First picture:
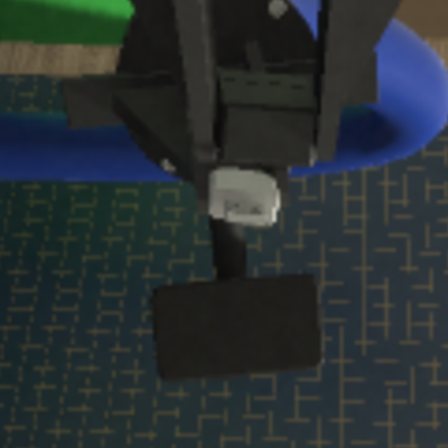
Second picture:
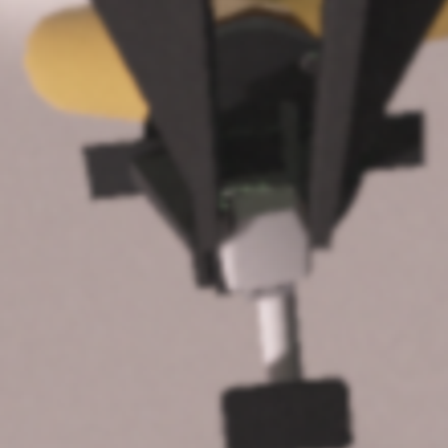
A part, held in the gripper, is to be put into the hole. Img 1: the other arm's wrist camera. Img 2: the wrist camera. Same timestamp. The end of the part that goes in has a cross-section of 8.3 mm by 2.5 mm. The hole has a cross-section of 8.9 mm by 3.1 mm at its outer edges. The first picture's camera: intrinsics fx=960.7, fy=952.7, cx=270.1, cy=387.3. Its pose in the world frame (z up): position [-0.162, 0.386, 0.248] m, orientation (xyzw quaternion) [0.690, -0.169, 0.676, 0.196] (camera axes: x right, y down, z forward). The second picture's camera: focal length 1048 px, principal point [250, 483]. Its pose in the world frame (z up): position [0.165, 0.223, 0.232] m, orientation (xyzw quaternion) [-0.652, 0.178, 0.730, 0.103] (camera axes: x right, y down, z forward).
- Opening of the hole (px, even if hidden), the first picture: [259, 99]
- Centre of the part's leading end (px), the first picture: [245, 218]
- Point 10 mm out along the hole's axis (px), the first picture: [255, 86]
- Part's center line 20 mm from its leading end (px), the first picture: [241, 186]
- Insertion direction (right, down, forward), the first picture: [0.08, 0.50, -0.86]
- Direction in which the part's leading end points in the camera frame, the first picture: [0.06, 0.50, -0.86]
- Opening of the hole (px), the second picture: [247, 197]
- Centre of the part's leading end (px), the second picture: [268, 293]
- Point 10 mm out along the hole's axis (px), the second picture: [245, 160]
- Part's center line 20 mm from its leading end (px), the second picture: [265, 219]
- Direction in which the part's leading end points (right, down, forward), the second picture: [0.04, 0.39, 0.92]
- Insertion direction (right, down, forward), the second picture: [0.02, 0.39, 0.92]
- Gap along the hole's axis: 4.7 mm
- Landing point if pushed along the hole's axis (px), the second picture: [268, 308]
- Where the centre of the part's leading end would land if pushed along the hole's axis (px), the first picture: [246, 226]
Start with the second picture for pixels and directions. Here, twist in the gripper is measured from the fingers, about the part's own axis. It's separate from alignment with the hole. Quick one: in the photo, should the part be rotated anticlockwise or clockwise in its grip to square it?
It should be rotated clockwise in its grip.
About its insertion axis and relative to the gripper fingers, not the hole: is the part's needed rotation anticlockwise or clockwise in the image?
clockwise
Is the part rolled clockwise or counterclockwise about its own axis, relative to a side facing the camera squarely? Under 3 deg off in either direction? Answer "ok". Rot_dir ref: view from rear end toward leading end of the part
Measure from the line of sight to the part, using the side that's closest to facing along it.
Counterclockwise
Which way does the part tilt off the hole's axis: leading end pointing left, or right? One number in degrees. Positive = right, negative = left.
1
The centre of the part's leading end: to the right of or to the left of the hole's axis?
Right
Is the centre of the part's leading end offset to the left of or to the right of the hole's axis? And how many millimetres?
Right, 3.3 mm
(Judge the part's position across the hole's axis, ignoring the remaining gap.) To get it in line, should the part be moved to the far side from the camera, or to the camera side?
To the far side from the camera, 23.7 mm.
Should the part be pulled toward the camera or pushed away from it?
pushed
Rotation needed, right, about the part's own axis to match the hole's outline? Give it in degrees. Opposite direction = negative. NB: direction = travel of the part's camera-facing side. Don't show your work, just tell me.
-3
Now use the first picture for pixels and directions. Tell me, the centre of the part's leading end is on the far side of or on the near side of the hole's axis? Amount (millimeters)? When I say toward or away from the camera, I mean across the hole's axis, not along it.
Far side, 22.9 mm
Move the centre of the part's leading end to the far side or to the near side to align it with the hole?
Near side
